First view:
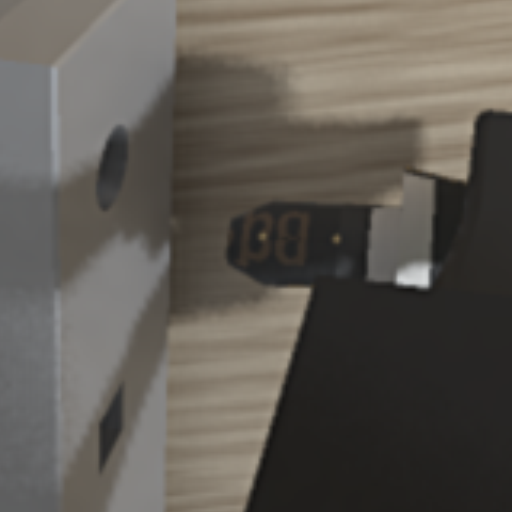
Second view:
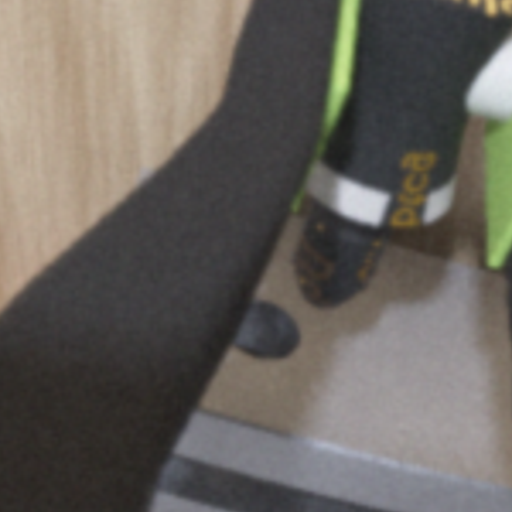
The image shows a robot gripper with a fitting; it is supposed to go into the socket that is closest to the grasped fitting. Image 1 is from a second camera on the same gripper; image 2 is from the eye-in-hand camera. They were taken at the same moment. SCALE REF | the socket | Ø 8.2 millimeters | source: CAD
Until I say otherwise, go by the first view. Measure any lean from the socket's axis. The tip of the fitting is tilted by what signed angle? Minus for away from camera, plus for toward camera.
+3.4°

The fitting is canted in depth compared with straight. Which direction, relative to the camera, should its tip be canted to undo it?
Away from the camera
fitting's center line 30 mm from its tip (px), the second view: (422, 33)
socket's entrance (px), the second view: (261, 329)
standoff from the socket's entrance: 13 mm
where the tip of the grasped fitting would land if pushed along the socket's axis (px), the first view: (91, 223)

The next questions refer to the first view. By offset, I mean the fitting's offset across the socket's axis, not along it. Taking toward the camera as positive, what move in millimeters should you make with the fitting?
-3 mm

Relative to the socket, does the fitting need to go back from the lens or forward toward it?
Back from the lens, 3 mm.
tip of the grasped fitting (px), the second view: (321, 294)

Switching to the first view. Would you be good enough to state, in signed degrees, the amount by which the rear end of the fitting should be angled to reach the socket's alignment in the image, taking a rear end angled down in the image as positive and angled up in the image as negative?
+4.5°
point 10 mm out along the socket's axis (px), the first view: (216, 180)
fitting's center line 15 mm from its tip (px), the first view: (394, 248)
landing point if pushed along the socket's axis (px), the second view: (282, 374)
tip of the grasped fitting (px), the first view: (230, 241)
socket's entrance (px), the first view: (112, 167)

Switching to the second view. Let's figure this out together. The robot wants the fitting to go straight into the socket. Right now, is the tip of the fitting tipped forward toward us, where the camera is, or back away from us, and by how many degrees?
Forward toward us, 4.9 degrees.

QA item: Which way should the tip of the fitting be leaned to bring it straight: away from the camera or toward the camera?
The tip should be leaned 4.9° away from the camera.
